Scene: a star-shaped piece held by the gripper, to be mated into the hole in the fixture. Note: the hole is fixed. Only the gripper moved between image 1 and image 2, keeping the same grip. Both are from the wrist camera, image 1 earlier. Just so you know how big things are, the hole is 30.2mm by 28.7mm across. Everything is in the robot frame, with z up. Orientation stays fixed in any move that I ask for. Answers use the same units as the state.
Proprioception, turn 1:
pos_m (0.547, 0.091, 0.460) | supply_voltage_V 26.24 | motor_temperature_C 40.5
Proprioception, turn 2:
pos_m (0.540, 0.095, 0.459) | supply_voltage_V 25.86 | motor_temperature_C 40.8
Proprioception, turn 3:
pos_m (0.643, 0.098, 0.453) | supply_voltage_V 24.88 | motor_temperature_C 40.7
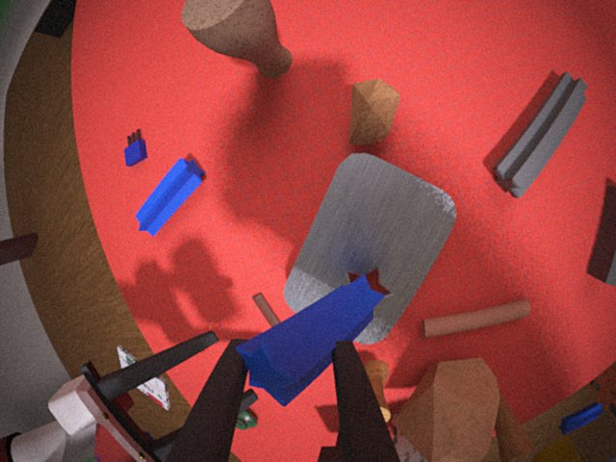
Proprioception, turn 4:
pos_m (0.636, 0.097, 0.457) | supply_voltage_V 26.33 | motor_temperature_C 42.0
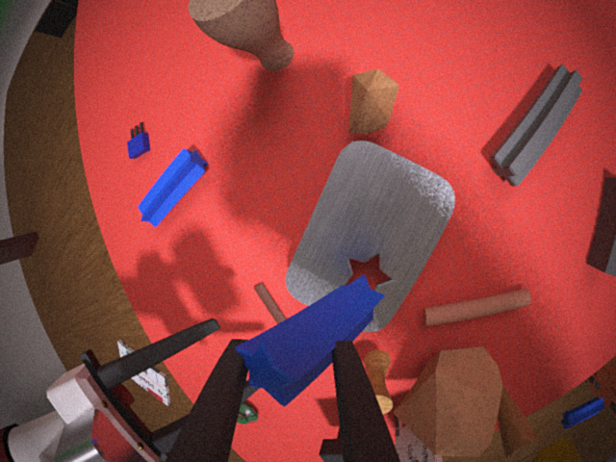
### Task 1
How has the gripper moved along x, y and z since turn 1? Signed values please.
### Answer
(0.089, 0.006, -0.003)

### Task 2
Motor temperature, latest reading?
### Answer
42.0 C

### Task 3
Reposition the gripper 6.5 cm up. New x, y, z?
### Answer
(0.636, 0.097, 0.522)
